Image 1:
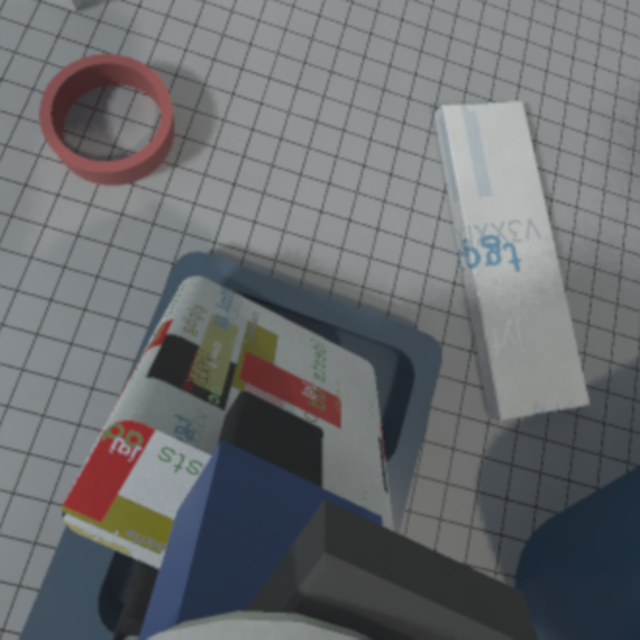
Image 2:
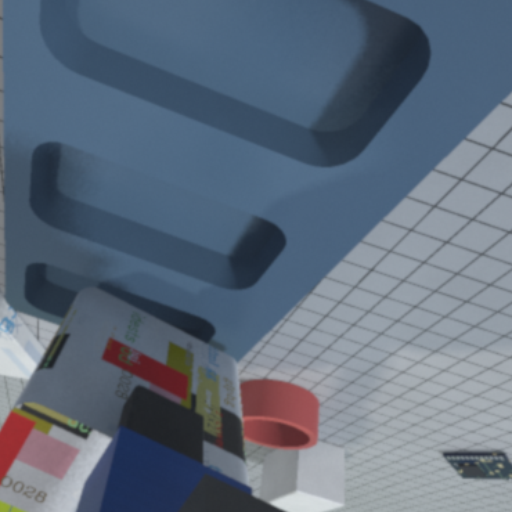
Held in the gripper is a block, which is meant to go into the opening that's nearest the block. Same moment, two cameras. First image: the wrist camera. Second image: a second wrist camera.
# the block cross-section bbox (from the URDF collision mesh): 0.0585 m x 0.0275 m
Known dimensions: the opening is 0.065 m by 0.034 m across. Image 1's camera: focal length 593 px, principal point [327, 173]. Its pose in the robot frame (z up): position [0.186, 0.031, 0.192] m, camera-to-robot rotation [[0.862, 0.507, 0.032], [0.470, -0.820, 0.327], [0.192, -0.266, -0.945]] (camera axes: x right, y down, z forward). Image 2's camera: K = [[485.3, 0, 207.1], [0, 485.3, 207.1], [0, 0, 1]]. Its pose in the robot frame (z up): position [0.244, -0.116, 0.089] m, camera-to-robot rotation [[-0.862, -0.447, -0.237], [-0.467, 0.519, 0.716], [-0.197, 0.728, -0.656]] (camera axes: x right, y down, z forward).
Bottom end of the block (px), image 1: [263, 359]
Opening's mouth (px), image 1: [302, 378]
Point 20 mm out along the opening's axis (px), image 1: [314, 382]
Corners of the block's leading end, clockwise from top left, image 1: [189, 269], [381, 368], [330, 441], [144, 350]
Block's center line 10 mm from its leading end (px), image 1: [259, 381]
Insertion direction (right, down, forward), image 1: [-0.19, 0.27, 0.94]
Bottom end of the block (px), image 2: [146, 355]
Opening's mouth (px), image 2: [117, 314]
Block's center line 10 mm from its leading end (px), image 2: [142, 373]
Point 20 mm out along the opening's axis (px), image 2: [97, 370]
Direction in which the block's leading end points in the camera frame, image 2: [0.00, -0.28, 0.96]
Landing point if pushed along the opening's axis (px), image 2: [154, 328]
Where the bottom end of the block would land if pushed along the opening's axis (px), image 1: [260, 358]
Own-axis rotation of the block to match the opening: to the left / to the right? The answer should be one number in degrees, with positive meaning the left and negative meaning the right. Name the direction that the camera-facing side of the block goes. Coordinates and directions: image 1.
8
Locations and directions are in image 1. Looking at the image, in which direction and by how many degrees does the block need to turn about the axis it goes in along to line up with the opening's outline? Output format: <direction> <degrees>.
counterclockwise 8
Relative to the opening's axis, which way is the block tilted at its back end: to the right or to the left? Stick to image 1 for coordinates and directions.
Left
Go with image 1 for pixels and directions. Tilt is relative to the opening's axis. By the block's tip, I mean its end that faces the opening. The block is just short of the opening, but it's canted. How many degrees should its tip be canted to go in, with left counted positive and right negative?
+10°
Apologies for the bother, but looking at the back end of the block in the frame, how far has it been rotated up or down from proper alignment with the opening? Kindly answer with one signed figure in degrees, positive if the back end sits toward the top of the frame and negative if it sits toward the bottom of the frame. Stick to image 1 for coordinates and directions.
-32°
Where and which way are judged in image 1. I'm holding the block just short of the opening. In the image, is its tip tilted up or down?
Up
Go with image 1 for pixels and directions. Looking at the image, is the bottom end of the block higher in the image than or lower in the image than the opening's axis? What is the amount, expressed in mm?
5.5 mm higher
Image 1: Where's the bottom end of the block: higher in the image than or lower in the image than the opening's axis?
Higher
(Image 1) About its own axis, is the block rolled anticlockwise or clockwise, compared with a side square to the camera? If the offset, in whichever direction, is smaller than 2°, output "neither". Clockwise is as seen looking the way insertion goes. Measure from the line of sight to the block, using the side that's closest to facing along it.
Clockwise
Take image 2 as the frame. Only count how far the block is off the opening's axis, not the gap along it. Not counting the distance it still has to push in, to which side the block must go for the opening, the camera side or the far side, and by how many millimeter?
To the camera side, 2.1 mm.
